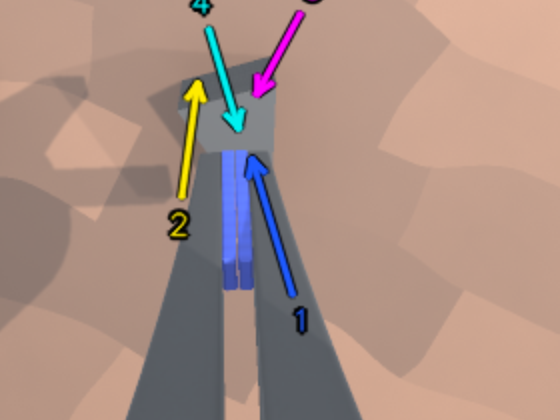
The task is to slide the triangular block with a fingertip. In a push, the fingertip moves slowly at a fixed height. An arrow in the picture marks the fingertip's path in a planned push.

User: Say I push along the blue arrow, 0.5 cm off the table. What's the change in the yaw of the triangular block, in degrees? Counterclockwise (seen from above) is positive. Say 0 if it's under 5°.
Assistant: 0
